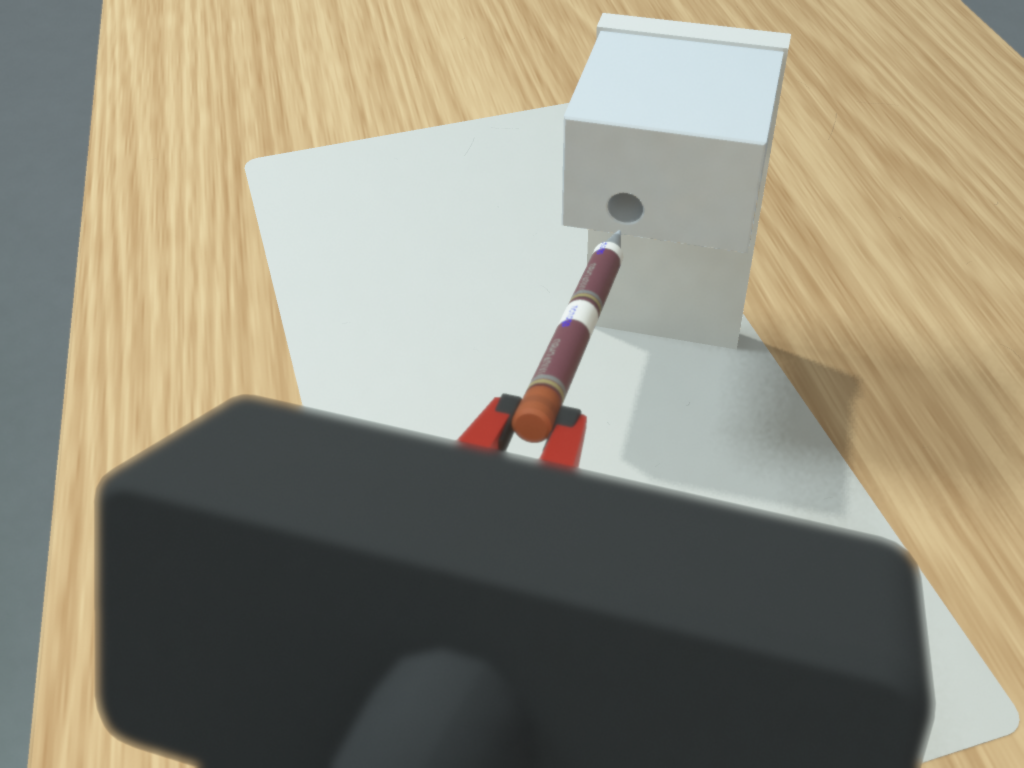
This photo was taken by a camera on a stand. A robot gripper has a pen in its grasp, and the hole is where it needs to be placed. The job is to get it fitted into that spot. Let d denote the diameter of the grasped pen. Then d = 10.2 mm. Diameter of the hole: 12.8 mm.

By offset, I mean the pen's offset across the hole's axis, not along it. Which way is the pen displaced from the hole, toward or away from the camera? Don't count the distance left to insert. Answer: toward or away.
away

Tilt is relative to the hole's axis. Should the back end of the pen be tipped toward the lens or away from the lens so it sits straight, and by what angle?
Away from the lens, 15°

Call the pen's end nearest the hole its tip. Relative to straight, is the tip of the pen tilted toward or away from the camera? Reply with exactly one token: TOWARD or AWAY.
AWAY
